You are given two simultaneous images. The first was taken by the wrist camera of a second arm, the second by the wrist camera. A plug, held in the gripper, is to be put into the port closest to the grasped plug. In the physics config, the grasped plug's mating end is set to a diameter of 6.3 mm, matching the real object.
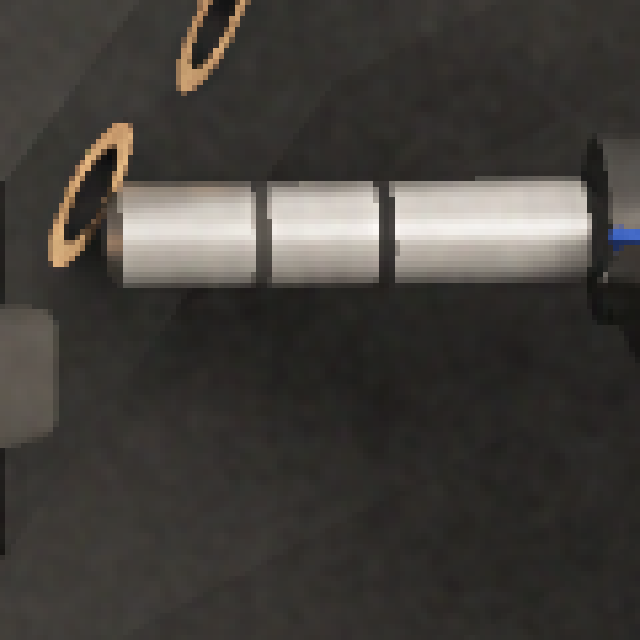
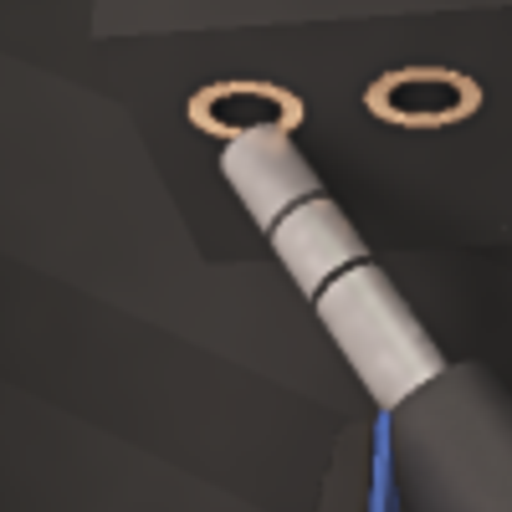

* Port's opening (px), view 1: (90, 193)
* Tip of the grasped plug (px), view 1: (105, 236)
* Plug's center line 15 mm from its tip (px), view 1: (349, 233)
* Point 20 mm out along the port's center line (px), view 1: (383, 341)
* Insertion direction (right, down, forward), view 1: [-0.83, -0.41, 0.38]
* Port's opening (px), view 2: (245, 110)
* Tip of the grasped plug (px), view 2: (248, 141)
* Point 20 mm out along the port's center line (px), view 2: (235, 329)
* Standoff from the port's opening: 1.3 mm
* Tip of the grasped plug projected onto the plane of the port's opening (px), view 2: (248, 128)
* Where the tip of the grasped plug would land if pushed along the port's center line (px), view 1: (87, 227)
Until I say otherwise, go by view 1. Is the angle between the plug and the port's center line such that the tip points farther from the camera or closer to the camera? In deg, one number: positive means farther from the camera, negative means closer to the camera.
-17
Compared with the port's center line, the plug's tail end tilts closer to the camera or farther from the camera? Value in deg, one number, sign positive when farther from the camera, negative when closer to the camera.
17
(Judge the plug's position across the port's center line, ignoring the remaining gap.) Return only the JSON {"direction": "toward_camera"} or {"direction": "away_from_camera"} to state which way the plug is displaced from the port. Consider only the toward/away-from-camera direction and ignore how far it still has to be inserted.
{"direction": "away_from_camera"}
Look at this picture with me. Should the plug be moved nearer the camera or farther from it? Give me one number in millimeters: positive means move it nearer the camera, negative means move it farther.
+2.6 mm
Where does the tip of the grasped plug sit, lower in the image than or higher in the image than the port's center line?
Lower
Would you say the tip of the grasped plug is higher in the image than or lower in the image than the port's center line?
Lower
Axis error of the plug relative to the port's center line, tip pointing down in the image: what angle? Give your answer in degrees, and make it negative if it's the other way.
28
